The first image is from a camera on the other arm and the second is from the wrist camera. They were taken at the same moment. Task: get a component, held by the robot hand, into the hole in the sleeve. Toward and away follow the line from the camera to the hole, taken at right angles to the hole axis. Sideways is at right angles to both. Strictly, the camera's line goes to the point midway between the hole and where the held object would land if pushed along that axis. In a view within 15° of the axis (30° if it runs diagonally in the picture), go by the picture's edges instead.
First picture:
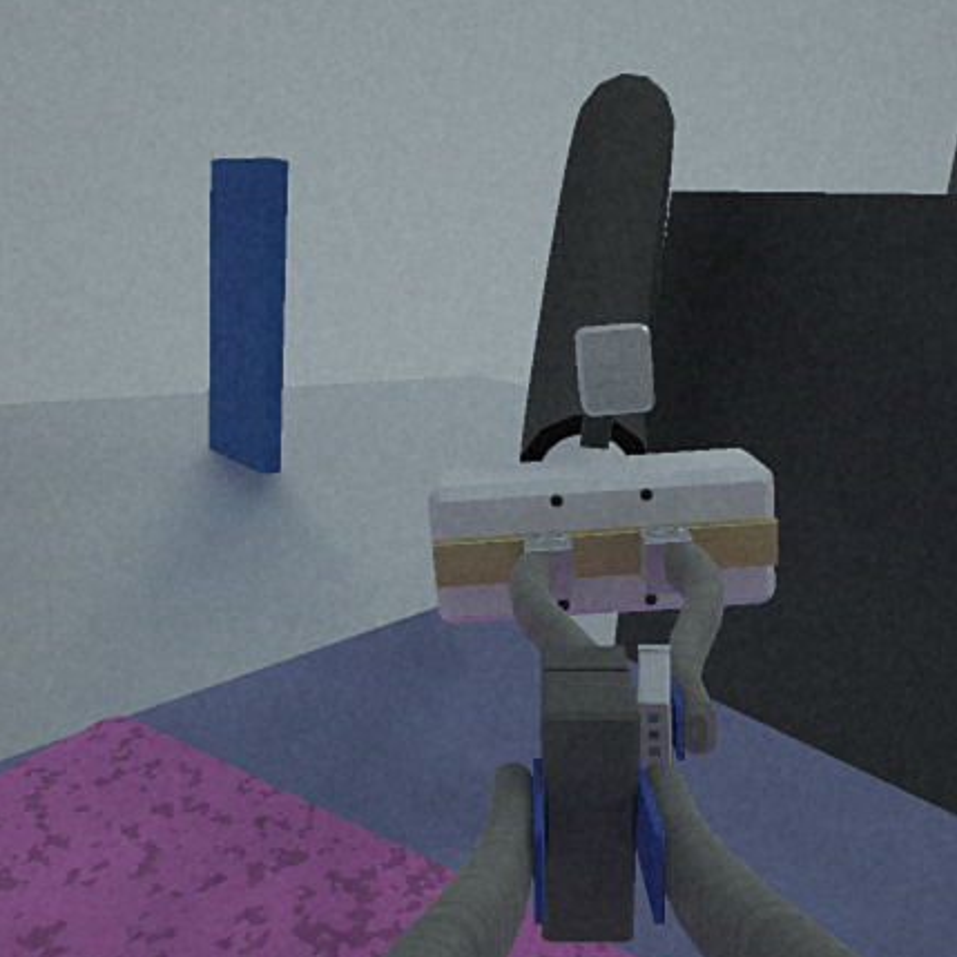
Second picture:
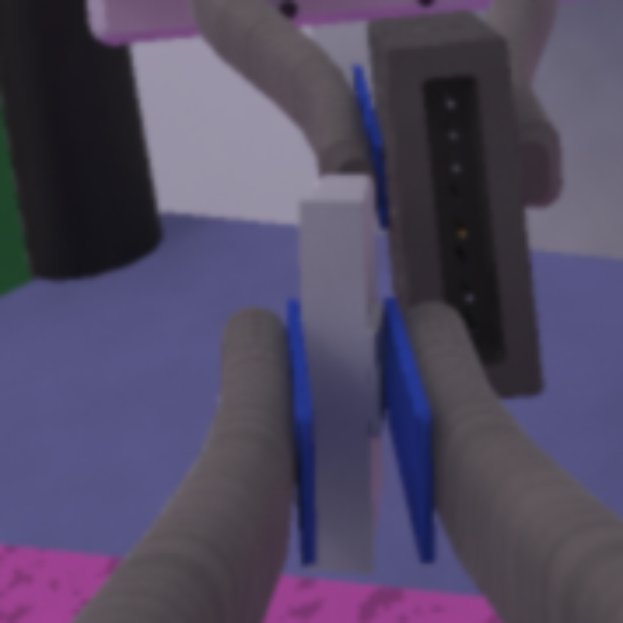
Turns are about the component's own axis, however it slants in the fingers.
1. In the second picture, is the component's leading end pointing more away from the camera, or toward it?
Away
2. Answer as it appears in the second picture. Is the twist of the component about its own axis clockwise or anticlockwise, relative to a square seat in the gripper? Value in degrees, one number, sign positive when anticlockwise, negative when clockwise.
0
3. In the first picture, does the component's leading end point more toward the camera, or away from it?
Toward
